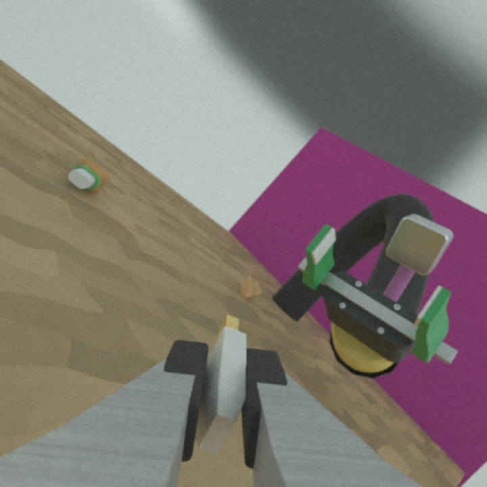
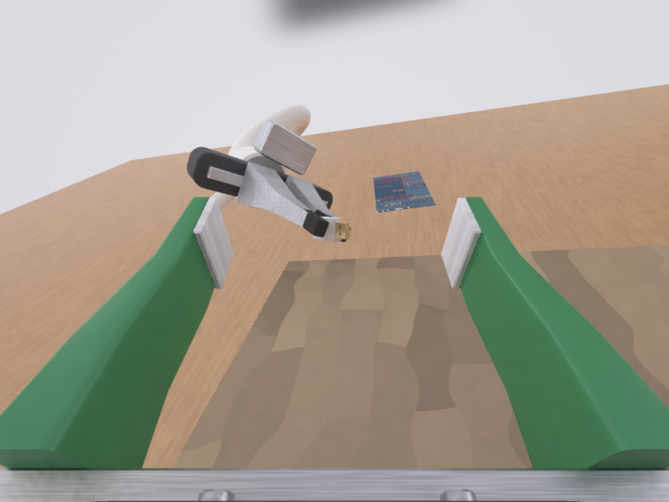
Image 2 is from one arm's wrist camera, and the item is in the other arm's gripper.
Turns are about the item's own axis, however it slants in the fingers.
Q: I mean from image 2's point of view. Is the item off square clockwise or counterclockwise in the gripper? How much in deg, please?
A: 17° counterclockwise
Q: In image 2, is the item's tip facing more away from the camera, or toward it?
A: toward
